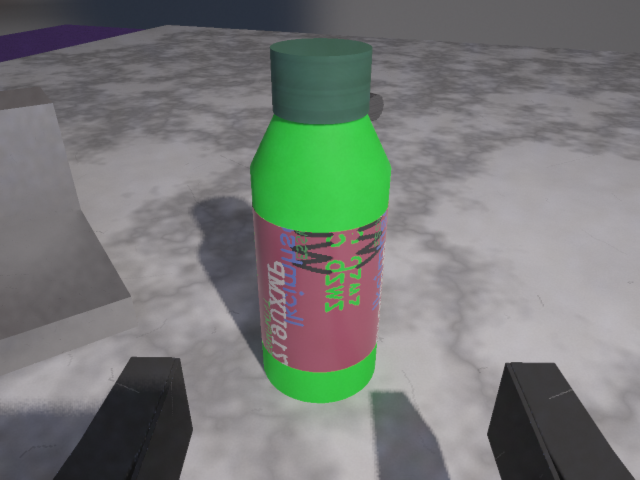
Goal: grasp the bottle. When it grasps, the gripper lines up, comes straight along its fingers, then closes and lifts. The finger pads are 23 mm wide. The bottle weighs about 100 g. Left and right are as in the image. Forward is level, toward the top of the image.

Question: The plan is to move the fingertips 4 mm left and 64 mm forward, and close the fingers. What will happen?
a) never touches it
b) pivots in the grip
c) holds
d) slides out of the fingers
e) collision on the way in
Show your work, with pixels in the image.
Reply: Open fingertips: (217, 249) and (425, 251)
Their height above the table: 51 mm
Way in: clear.
The fingers overlap it by 21 mm from their tips.
Width at the pads: 42 mm
Once gripped, the pads press on it head-on.
Weight: about 100 g
Center of mass: (320, 248)
The pads can hold that.
Answer: c

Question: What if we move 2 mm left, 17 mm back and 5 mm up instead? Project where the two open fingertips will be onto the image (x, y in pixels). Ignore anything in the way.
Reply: (152, 442) and (514, 448)

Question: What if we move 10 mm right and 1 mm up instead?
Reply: (229, 393) and (538, 398)

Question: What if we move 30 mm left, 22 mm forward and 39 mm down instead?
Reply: (120, 428) and (350, 432)

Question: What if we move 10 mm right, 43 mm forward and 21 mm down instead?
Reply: (256, 337) and (474, 340)
